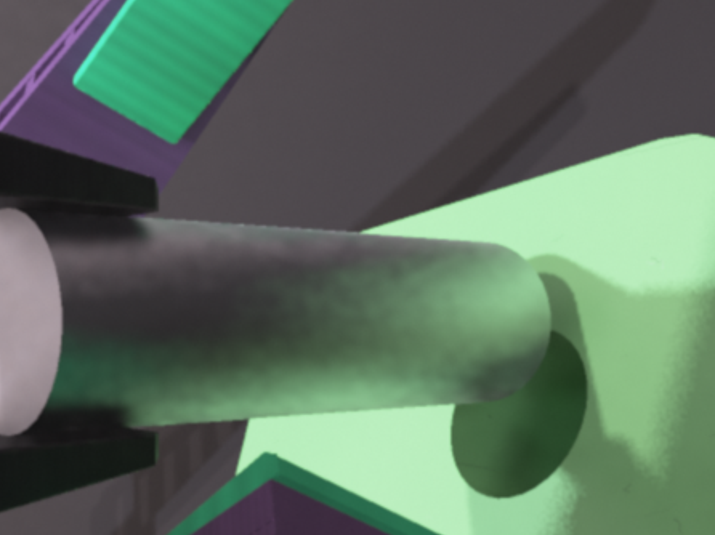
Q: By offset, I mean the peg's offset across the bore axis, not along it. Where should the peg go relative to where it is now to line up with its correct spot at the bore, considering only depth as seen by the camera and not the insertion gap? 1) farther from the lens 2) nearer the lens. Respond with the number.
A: 2
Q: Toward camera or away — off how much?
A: 4.3 mm away from the camera.
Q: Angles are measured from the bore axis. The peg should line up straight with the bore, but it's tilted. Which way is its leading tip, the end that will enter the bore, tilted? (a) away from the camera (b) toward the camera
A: a
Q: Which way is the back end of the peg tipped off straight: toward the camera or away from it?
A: The back end is tipped toward the camera.
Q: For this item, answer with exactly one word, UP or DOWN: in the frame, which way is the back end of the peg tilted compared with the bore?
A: DOWN
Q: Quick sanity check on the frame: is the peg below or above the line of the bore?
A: Above
